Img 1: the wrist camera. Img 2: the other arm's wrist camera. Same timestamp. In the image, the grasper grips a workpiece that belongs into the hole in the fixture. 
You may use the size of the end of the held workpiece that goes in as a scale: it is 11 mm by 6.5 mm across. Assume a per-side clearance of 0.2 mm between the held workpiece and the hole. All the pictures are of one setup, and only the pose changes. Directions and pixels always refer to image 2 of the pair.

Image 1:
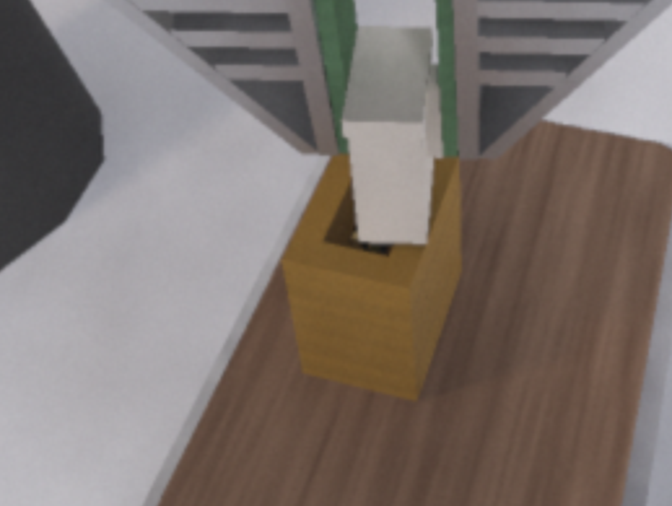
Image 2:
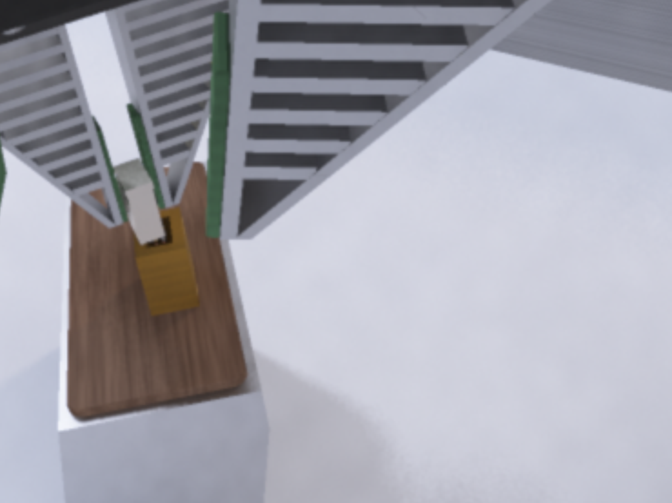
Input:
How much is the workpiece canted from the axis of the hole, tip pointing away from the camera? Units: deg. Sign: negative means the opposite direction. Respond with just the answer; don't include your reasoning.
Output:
0
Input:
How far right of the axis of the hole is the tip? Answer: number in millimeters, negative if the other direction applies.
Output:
-2.6
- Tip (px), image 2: [147, 229]
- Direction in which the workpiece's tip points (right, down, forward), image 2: [0.21, 0.83, 0.51]

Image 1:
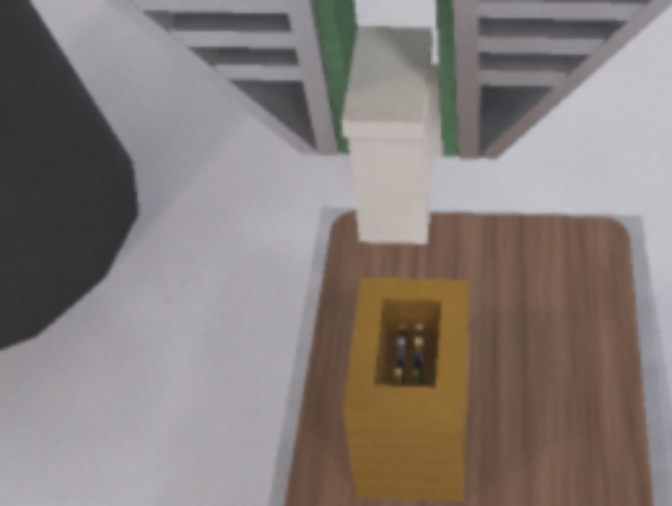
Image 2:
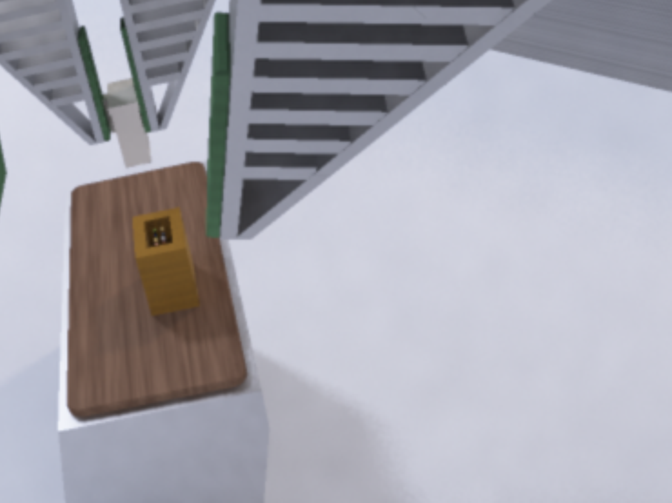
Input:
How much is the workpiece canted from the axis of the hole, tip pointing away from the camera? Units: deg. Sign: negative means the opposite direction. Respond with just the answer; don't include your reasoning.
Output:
0
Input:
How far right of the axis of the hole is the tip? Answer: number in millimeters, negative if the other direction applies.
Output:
0.0
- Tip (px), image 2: [137, 153]
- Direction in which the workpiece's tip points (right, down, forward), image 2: [0.21, 0.83, 0.51]

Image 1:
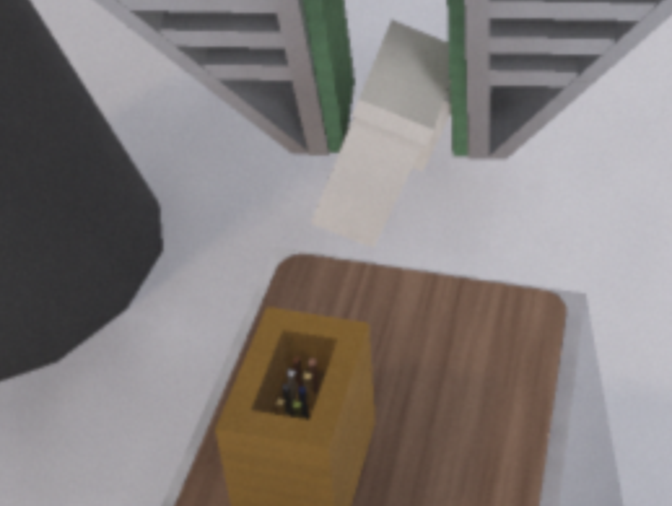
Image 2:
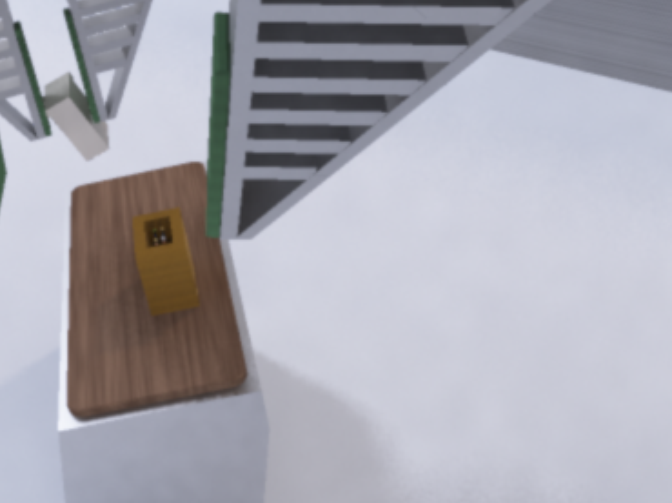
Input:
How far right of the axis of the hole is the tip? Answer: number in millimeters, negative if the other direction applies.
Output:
-8.7
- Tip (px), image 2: [98, 143]
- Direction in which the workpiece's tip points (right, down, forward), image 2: [0.52, 0.70, 0.48]
